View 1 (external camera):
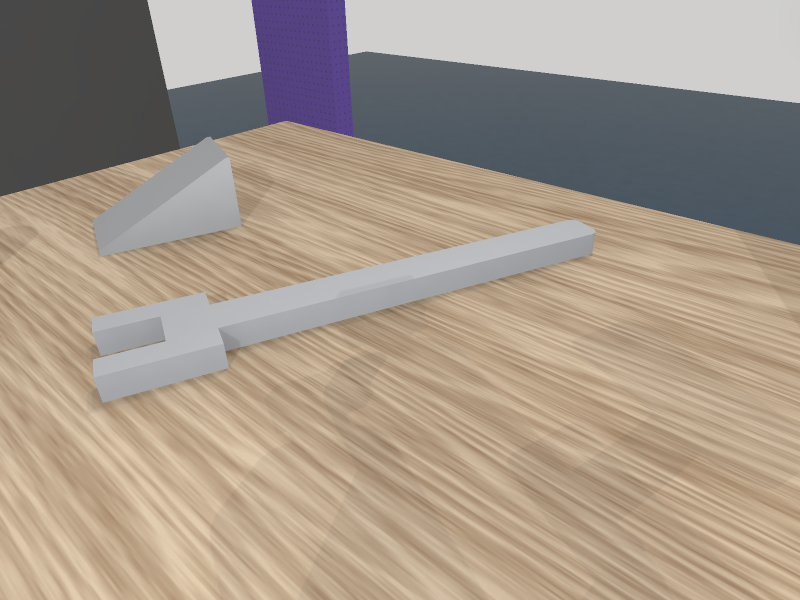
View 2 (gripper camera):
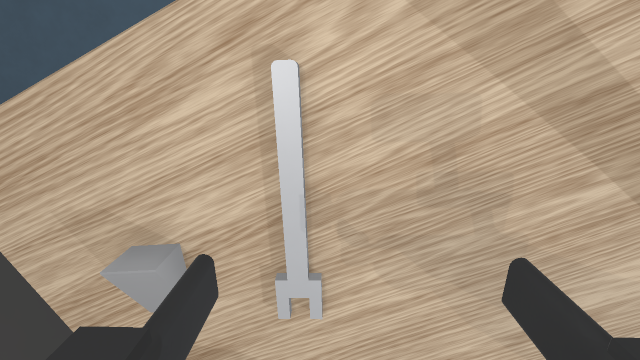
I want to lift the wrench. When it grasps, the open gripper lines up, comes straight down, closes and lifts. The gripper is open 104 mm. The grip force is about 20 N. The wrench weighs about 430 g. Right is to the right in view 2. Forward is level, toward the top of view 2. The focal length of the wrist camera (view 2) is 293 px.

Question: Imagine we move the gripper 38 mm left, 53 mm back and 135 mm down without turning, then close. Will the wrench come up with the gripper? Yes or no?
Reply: Yes
